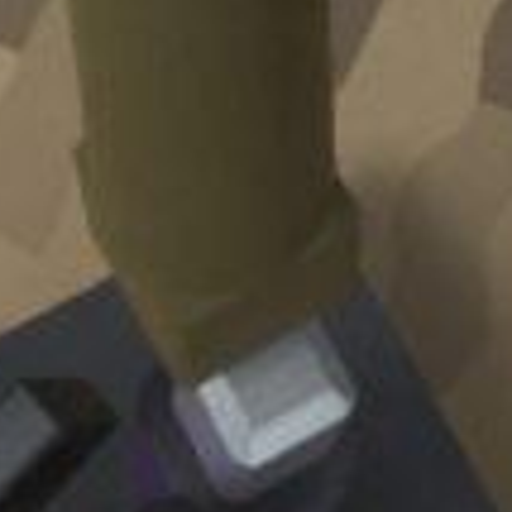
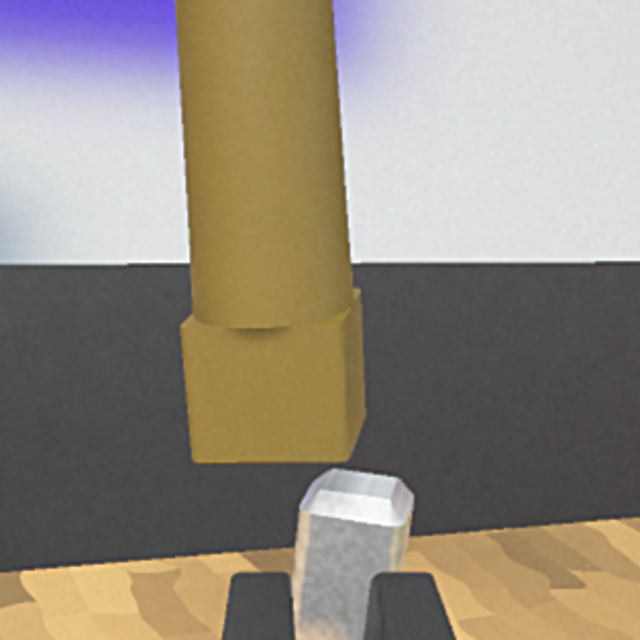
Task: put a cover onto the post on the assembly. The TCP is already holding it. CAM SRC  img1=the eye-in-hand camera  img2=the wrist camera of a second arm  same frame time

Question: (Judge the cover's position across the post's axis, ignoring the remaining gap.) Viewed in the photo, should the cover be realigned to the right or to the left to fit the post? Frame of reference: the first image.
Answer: Right
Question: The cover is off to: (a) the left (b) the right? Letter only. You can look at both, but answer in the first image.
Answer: a
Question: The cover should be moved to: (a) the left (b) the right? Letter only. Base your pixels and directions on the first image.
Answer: b
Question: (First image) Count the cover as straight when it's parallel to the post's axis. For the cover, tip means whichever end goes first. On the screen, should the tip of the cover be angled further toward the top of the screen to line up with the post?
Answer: Yes
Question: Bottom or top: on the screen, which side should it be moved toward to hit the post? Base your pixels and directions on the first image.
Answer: bottom
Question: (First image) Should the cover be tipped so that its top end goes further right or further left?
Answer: right
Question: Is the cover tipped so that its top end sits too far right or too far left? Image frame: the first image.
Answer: left
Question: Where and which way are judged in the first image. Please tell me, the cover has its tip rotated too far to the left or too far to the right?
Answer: Too far to the right.
